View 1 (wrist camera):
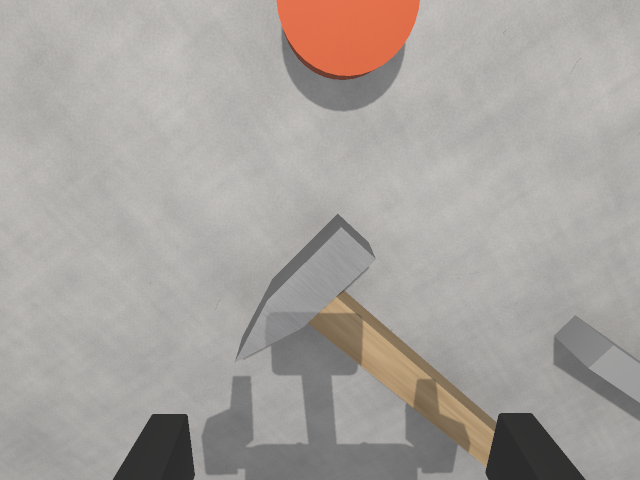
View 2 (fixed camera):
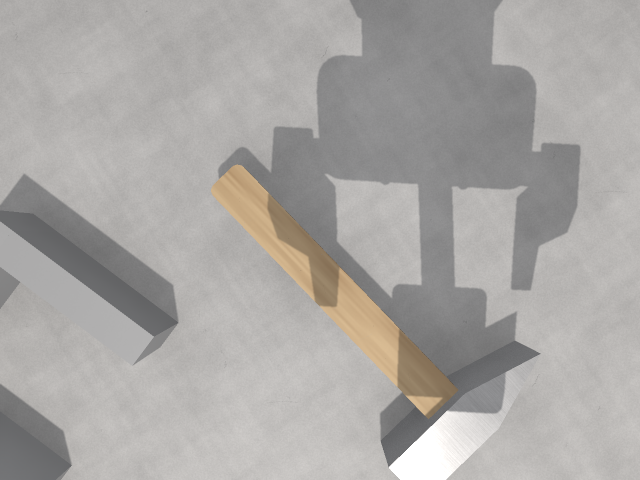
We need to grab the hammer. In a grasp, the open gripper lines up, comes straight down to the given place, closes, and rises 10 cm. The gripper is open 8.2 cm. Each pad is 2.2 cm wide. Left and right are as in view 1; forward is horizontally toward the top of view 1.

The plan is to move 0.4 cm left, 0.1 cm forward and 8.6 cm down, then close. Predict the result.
It's held firmly, and lifts cleanly.
